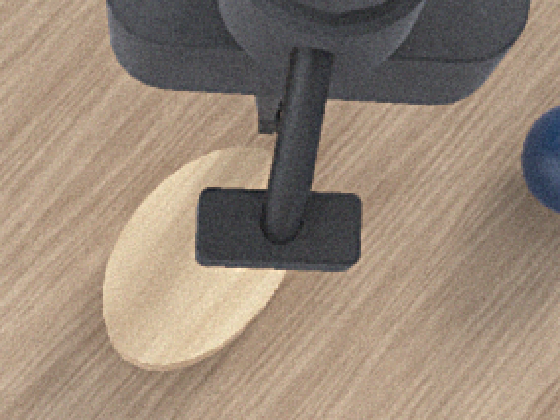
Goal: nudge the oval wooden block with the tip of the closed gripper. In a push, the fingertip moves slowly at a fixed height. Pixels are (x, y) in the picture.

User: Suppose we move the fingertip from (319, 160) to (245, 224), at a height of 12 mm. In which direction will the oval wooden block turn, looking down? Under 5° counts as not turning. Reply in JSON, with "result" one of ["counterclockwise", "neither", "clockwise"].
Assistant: {"result": "neither"}
